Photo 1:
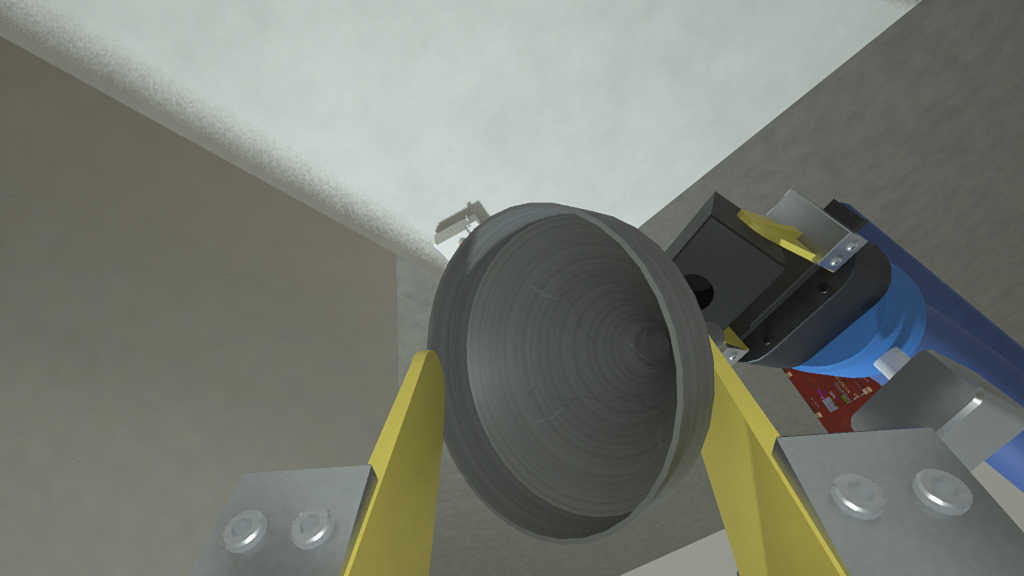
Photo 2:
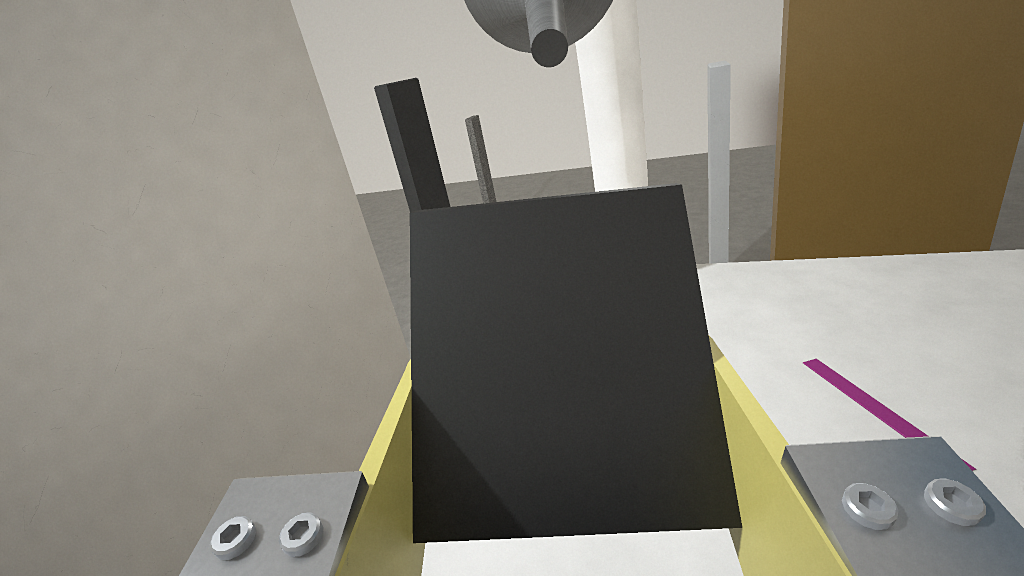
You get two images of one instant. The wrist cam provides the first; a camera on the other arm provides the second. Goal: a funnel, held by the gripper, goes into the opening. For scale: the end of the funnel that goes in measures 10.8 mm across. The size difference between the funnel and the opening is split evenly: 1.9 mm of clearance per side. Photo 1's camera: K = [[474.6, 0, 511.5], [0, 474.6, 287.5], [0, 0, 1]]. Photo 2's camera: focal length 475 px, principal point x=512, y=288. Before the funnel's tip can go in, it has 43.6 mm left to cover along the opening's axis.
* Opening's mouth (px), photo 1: x=692, y=293
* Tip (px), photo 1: x=709, y=337
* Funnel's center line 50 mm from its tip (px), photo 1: x=611, y=353
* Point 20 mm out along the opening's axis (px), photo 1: x=688, y=312
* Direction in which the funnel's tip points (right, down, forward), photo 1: [0.70, 0.01, 0.71]
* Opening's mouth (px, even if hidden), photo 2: x=539, y=231
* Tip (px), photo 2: x=549, y=48
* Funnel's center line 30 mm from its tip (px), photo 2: x=544, y=4
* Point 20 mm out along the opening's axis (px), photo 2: x=532, y=150
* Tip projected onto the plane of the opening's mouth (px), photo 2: x=567, y=221
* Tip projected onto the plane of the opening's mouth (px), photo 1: x=713, y=288
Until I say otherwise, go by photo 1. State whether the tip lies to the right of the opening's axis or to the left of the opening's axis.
Right
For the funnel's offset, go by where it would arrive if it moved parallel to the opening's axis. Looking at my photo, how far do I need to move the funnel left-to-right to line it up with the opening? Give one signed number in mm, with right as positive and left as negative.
-6.9 mm
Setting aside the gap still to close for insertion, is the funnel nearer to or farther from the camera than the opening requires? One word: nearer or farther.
nearer
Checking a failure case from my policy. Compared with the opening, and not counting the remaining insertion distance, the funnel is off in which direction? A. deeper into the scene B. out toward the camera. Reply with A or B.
B
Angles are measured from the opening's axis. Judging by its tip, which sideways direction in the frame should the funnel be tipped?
Left
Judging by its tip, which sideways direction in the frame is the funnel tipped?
Right
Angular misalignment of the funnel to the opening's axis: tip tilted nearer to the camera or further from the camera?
Further
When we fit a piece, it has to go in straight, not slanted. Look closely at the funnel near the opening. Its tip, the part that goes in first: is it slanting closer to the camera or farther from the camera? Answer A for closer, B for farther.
B
